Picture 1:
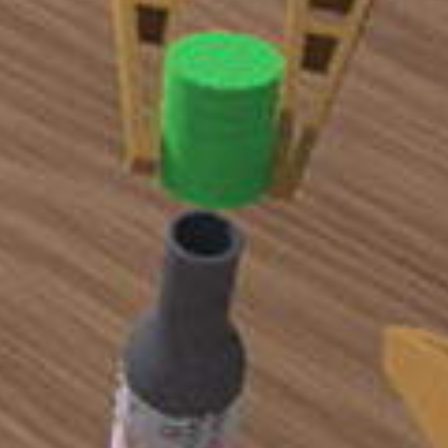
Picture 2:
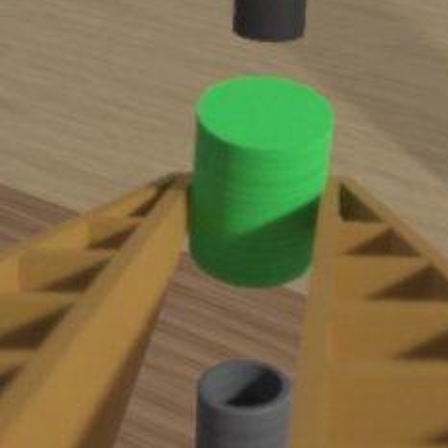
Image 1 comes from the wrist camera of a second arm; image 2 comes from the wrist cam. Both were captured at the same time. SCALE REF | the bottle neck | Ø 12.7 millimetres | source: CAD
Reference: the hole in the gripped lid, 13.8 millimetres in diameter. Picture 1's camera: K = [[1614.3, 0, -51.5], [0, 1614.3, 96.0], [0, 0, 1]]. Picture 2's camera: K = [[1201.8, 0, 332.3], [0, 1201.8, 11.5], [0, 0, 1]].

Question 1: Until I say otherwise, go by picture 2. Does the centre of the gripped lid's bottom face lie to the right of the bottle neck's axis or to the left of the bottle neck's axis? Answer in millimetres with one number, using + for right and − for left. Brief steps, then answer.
Bottom at (252, 247), bottle neck at (244, 384)
Gap along the axis ≈ 17.6 mm
Pushed straight on, it lands at (247, 363)
Its miss has a component of 2.0 px right
Scale that way ≈ 7.38 px/mm
Offset = 2.0 / 7.38 = 0.3 mm
Answer: 0.3
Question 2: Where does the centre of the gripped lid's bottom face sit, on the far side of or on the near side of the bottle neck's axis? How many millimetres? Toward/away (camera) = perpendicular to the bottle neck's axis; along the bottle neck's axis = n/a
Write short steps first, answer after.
Picture 2: bottom at (252, 247), bottle neck at (244, 384)
Picture 1: bottom at (214, 180), bottle neck at (204, 234)
Let g be the gap along the axis, d the offset away from picture 2's camera, and s the offset to the right in picture 2
s ≈ 0.3 mm
In picture 2 it looks 17.5 mm out along the axis: 0.83 g + 0.55 d = 17.5
In picture 1 it looks 8.6 mm out along the axis: 0.7 g - 0.71 d - 0.06 s = 8.6
Solving: g = 17.6 mm, d = 5.2 mm
Answer: 5.2 mm to the far side
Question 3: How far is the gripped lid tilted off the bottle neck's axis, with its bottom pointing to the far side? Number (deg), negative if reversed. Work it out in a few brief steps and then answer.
If it were straight, the gripped lid would be seen about 63° from end-on
It's seen about 52° from end-on
Its top leans 63 - 52 = 11° to the near side, so its bottom points to the far side
Answer: 11
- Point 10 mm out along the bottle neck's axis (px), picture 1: (211, 191)
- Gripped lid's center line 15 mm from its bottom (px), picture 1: (221, 96)
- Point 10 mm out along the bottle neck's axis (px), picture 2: (247, 318)
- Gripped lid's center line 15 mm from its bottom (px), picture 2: (261, 154)
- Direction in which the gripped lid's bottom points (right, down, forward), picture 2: [-0.11, 0.88, 0.45]
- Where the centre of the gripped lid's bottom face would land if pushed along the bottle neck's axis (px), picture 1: (201, 257)
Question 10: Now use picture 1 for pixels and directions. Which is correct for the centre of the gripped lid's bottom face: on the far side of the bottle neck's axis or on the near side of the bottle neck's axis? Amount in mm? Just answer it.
5.1 mm to the near side
